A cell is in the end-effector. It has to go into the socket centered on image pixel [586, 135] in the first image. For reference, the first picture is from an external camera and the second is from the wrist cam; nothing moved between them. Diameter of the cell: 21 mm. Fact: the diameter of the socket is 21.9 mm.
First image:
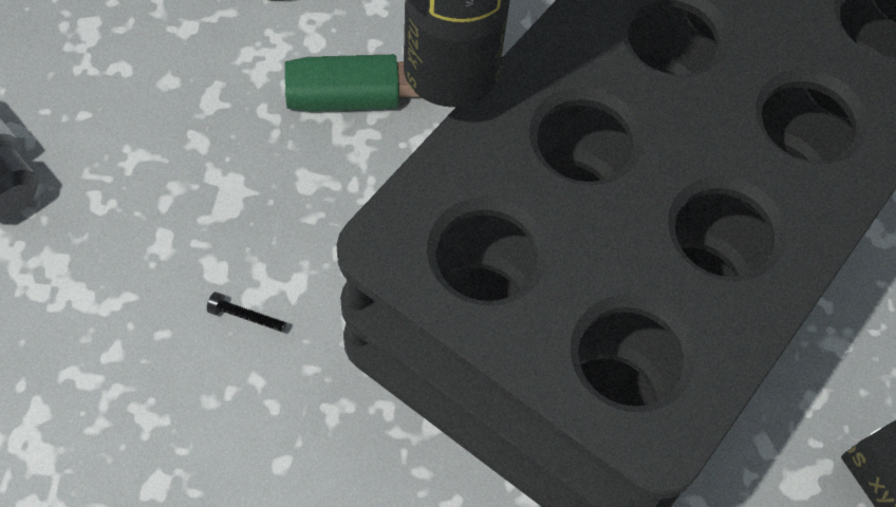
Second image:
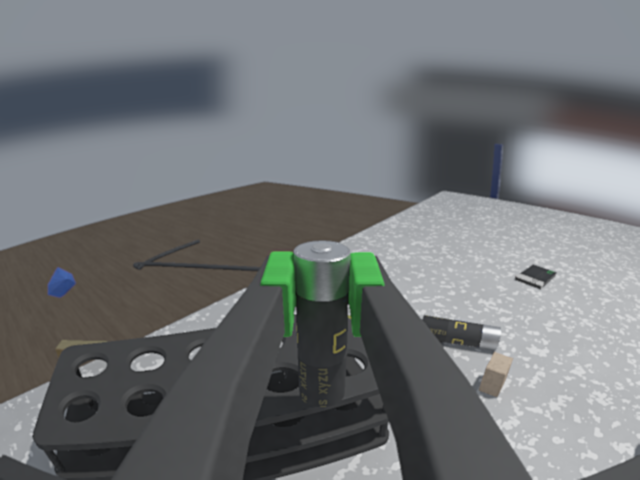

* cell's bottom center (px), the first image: (451, 67)
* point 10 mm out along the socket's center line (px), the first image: (593, 110)
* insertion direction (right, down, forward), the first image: [-0.05, 0.45, 0.89]
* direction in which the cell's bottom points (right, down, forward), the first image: [-0.05, 0.45, 0.89]
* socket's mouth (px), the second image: (281, 376)
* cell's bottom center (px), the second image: (322, 392)
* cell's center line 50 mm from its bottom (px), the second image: (322, 297)
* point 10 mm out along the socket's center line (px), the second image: (280, 362)
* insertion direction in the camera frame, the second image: [0.00, 0.95, 0.32]
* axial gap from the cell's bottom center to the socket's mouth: 11.3 mm
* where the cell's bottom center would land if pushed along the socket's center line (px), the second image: (322, 408)
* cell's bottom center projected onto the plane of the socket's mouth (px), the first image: (448, 97)
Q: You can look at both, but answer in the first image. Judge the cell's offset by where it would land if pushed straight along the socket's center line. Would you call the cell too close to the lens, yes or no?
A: No
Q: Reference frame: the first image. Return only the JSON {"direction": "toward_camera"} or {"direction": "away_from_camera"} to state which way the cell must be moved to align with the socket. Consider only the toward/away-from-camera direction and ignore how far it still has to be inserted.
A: {"direction": "toward_camera"}
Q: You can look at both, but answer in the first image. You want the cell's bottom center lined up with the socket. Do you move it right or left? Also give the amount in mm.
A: right, 32.0 mm
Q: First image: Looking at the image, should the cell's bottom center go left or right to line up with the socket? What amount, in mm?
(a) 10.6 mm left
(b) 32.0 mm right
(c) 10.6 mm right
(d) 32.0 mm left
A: b
